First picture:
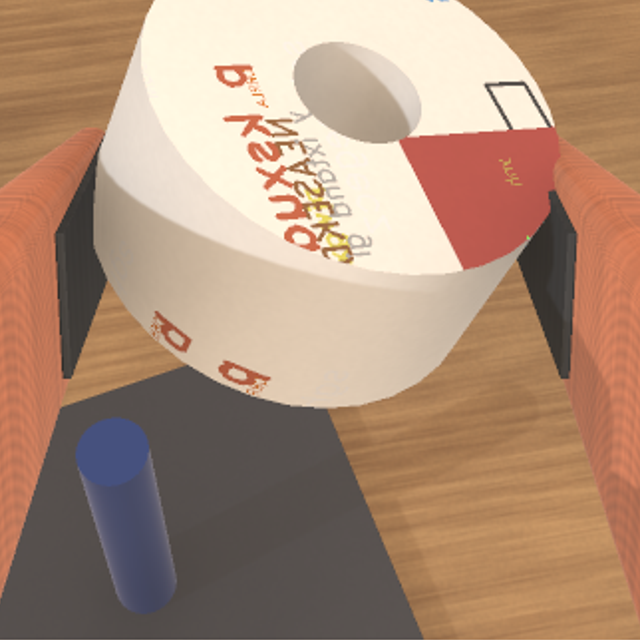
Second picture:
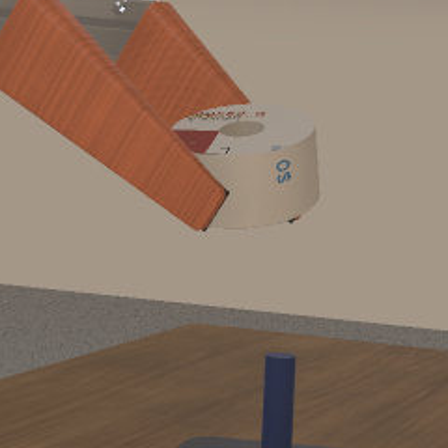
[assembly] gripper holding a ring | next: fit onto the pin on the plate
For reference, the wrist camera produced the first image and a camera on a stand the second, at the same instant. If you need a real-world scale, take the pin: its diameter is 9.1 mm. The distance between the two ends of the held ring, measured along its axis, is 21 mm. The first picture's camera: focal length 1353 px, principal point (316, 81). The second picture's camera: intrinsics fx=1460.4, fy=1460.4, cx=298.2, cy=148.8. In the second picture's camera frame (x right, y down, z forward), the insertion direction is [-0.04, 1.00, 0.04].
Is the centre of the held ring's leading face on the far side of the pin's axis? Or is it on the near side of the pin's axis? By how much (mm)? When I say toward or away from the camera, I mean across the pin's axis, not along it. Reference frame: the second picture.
near side, 19.6 mm

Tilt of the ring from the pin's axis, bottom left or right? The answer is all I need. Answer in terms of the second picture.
right

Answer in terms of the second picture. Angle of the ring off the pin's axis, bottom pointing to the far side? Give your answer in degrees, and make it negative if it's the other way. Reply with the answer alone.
19

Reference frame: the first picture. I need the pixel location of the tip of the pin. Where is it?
(112, 451)

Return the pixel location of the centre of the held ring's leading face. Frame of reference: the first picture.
(285, 231)

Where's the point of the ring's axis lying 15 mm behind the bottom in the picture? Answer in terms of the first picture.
(336, 133)

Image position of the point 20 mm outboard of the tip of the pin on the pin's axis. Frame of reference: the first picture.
(92, 373)

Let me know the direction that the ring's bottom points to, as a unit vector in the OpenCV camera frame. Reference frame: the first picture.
[-0.33, 0.68, 0.66]

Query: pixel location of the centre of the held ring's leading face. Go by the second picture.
(247, 199)

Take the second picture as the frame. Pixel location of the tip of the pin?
(280, 355)

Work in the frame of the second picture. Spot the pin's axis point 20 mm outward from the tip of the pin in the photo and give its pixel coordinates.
(283, 287)

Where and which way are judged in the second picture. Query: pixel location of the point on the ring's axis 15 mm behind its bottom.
(243, 148)

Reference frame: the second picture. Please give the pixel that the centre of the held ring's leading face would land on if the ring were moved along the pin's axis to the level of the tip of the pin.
(240, 366)

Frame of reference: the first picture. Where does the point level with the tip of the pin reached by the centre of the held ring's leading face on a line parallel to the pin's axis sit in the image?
(291, 441)

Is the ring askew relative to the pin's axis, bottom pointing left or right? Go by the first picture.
left

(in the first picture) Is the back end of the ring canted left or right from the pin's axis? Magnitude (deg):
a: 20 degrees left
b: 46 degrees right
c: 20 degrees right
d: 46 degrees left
c
